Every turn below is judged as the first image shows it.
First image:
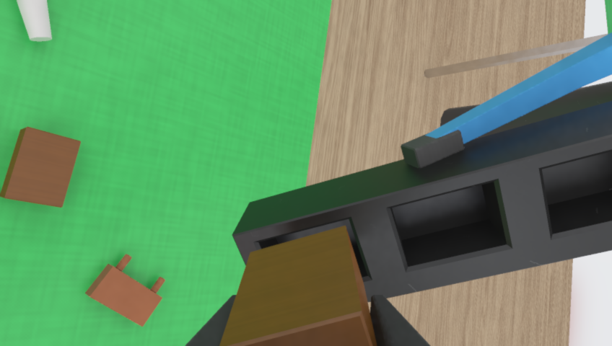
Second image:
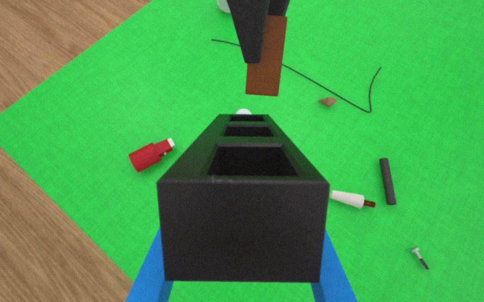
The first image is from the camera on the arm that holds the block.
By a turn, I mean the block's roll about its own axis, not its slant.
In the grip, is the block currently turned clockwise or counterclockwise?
counterclockwise
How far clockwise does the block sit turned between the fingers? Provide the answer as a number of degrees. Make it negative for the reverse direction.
-17.4
